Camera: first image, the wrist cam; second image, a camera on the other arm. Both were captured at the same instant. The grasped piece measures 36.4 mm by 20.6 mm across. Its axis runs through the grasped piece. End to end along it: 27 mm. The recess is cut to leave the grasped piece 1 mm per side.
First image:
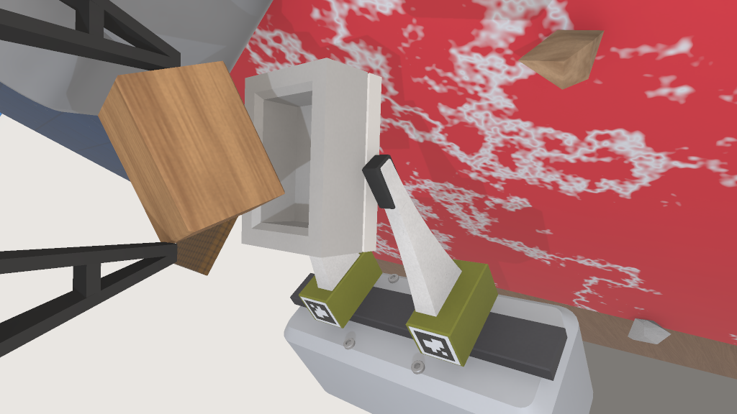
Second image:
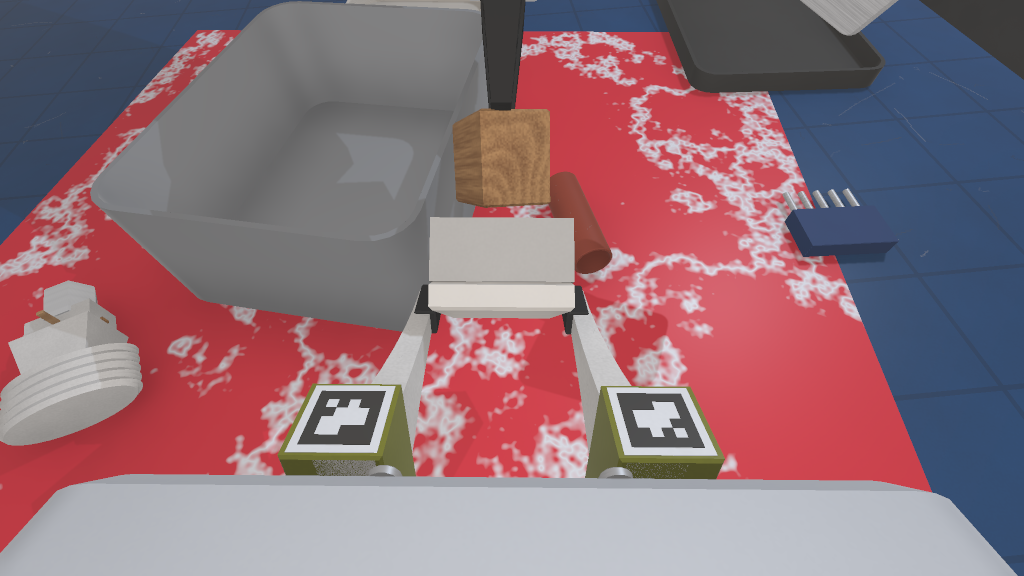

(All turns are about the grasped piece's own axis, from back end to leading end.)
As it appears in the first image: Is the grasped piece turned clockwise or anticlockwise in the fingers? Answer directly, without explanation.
Anticlockwise
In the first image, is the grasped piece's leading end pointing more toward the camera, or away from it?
Away
